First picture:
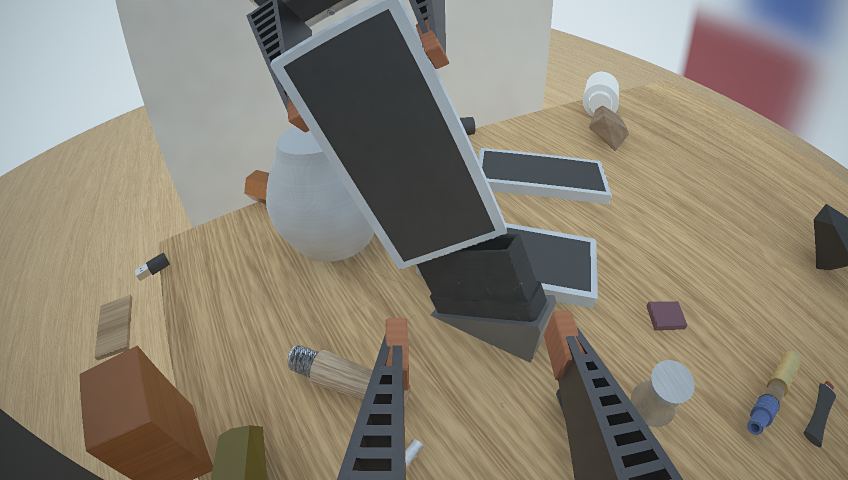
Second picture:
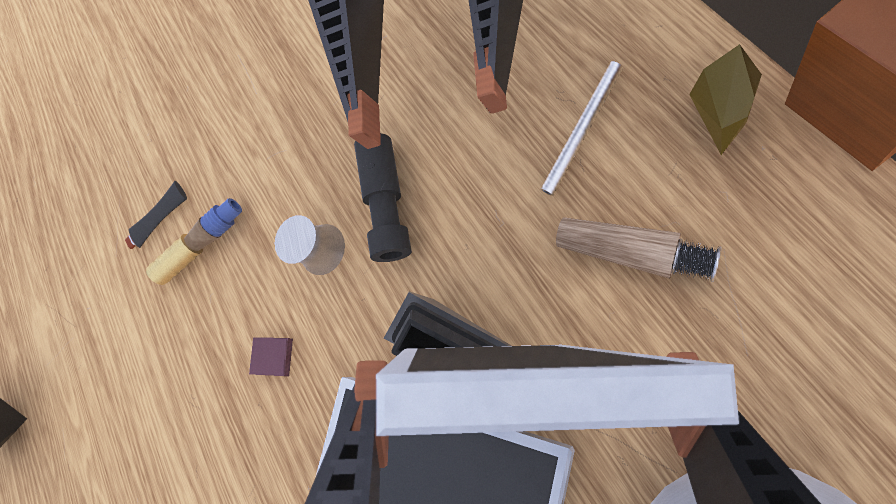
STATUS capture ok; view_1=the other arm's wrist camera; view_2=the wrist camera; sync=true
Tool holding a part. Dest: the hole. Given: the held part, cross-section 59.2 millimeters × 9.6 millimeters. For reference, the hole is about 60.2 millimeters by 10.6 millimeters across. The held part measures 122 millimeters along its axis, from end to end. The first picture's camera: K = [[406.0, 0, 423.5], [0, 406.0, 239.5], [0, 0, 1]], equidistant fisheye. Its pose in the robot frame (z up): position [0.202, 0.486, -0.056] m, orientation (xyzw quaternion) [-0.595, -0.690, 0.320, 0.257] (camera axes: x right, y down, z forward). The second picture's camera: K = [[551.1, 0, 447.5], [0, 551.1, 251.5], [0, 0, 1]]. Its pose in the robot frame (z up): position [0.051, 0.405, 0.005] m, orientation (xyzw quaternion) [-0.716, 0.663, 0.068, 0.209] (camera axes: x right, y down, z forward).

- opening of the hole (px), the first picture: (461, 244)
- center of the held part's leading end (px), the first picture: (452, 248)
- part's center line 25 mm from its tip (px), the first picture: (431, 210)
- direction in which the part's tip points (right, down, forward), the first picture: [0.43, 0.74, 0.52]
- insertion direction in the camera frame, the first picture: [0.41, 0.82, 0.39]
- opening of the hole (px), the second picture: (473, 375)
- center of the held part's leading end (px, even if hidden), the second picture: (483, 359)
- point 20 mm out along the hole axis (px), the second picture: (478, 388)
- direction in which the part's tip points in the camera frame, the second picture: [-0.04, 0.14, 0.99]
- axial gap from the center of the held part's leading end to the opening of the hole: 3 mm
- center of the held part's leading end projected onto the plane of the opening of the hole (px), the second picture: (482, 358)
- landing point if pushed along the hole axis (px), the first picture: (454, 252)
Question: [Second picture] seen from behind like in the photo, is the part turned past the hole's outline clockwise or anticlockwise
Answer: anticlockwise
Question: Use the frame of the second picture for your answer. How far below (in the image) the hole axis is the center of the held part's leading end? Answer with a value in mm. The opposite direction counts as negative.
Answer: -7
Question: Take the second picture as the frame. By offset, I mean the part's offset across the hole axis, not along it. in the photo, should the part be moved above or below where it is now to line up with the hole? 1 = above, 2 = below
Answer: 2
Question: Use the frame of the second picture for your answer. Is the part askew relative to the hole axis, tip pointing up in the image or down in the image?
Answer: down
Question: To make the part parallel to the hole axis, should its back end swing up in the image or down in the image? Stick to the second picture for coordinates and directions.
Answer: down
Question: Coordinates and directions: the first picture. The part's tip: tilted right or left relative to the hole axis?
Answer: right
